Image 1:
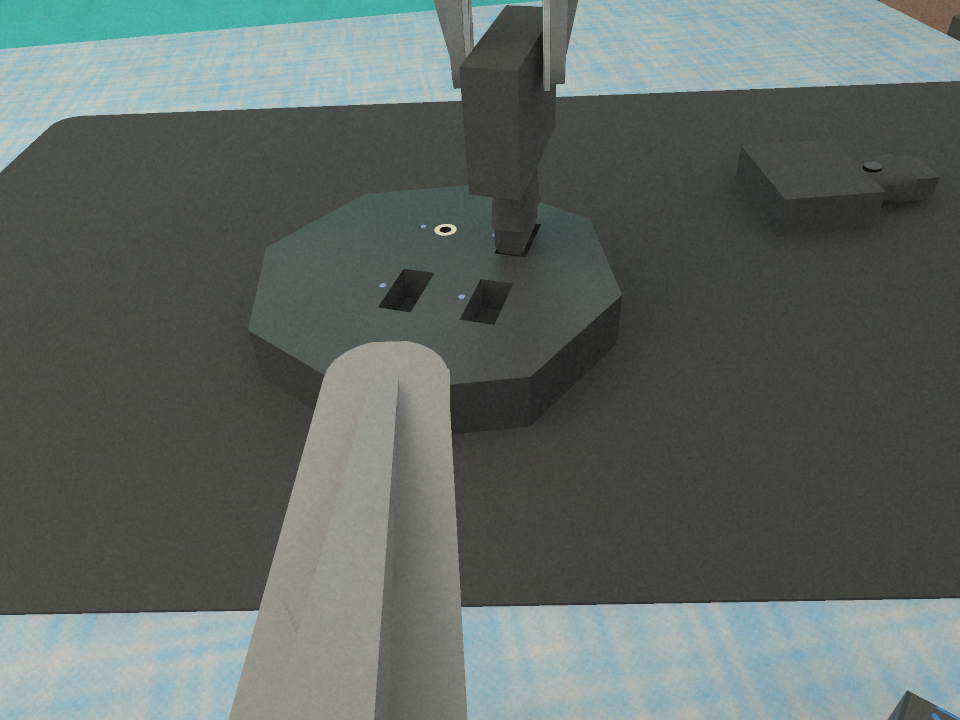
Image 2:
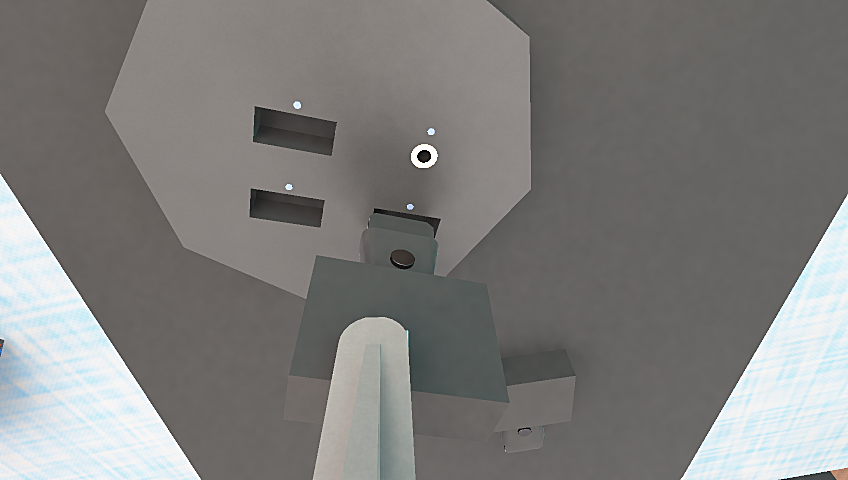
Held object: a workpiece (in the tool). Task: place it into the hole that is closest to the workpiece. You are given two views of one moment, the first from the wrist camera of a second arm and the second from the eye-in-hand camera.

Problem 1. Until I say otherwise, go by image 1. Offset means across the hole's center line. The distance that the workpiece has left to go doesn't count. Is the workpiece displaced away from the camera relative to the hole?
No
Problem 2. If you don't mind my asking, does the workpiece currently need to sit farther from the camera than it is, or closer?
farther
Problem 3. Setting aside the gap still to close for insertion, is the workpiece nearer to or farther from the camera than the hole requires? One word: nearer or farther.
nearer
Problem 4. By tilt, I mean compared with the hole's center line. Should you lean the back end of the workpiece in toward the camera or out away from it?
away
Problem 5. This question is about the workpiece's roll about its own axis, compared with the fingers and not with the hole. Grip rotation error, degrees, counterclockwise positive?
-14.9°
